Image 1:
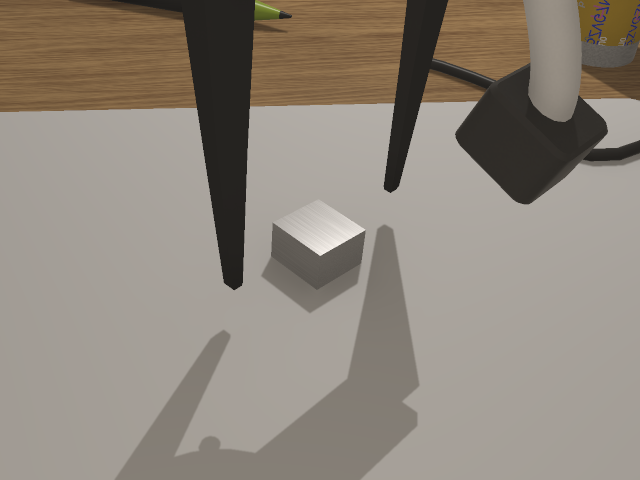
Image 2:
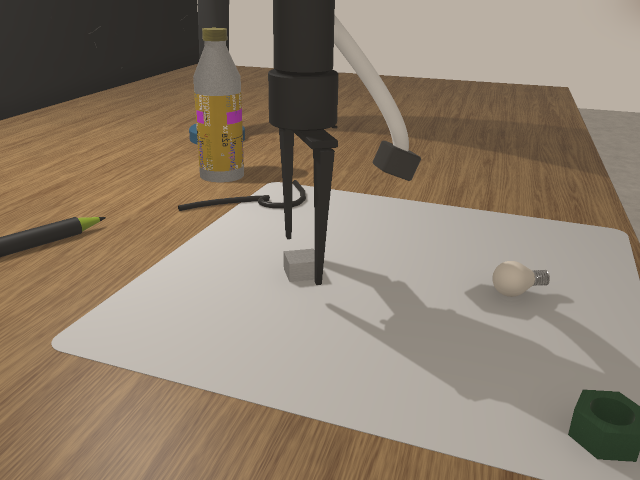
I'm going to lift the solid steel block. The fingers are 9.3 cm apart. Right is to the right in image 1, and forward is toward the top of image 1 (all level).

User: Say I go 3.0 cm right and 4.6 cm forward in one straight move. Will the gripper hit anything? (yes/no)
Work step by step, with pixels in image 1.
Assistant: Path of the gripper's tip: (319, 233) to (382, 176)
Height above the table: 1.5 cm to 1.5 cm
After 3.4 cm, a finger hits the solid steel block at (293, 236).
Answer: yes
